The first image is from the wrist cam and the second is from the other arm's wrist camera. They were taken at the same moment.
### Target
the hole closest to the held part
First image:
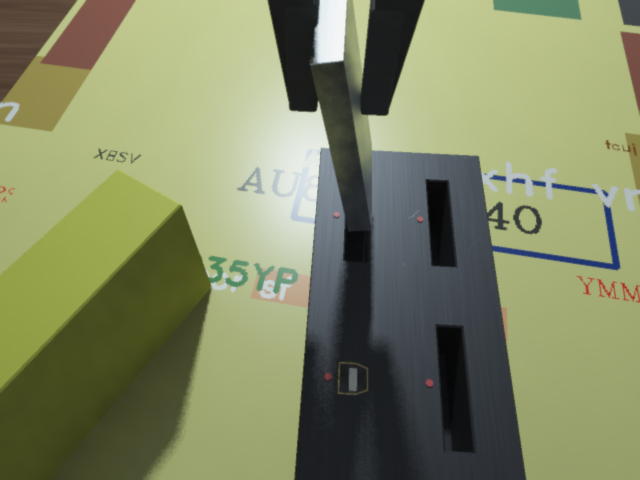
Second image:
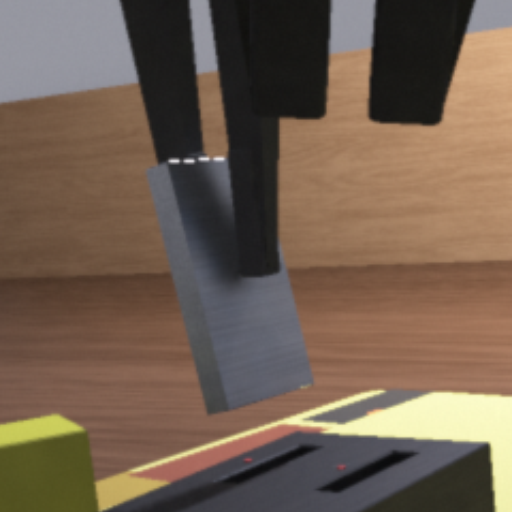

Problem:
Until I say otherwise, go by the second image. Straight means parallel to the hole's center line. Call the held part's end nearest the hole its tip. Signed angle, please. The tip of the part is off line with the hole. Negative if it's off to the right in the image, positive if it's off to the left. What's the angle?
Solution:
-8°
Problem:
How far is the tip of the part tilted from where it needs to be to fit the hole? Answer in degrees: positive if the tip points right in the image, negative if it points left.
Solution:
+8°
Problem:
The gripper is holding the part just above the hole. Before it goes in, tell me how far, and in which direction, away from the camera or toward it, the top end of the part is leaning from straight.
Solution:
8 degrees, away from the camera
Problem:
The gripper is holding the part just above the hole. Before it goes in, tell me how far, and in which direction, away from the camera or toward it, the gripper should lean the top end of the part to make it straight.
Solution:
8 degrees, toward the camera
